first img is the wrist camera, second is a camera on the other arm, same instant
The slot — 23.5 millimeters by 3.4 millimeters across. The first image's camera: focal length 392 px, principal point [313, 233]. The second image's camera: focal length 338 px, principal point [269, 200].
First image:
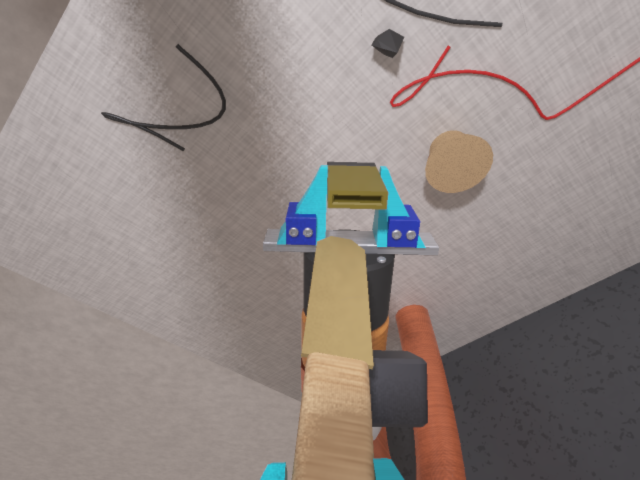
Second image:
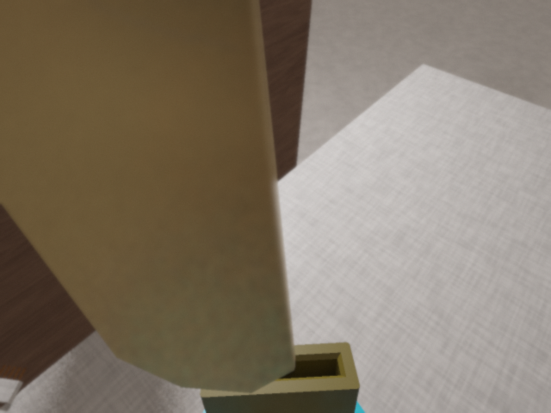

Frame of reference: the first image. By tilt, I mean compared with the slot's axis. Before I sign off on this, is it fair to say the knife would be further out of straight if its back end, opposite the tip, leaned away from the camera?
Yes
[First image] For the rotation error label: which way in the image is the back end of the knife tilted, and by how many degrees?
Left, 4°
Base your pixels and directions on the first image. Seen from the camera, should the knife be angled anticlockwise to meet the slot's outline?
Yes
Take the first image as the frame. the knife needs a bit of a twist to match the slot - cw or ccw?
ccw
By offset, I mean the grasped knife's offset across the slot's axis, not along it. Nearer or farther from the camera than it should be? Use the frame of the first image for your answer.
farther
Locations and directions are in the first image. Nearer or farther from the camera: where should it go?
nearer
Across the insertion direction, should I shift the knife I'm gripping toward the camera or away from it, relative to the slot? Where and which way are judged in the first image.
I should shift it toward the camera.
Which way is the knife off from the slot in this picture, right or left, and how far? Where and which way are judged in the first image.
Left, 11 mm
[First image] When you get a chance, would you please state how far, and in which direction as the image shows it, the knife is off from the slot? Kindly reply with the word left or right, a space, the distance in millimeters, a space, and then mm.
left 11 mm
